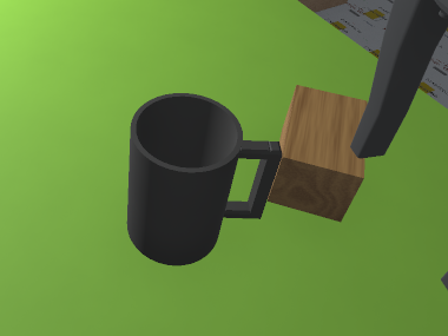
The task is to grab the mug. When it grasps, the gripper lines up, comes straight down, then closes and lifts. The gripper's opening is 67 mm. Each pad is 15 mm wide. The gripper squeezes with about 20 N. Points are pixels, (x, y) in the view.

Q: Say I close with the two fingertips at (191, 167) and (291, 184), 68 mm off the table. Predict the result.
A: It's held firmly, and lifts cleanly.
